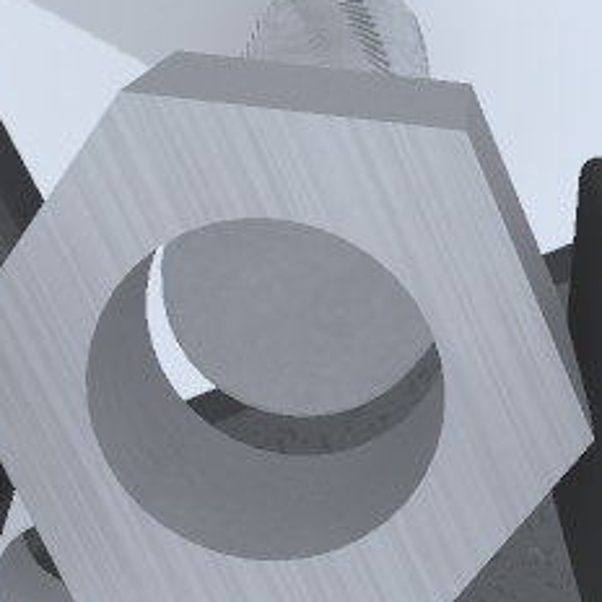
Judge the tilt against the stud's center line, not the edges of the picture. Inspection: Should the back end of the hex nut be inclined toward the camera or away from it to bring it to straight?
The back end should be inclined 4° away from the camera.

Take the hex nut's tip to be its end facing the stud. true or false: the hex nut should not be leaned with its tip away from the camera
true

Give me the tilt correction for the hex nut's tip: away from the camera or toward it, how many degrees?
Toward the camera, 4°

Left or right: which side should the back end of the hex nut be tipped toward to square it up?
Right

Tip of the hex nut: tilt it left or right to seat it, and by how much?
Left by 4°

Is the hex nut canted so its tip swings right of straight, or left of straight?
Right
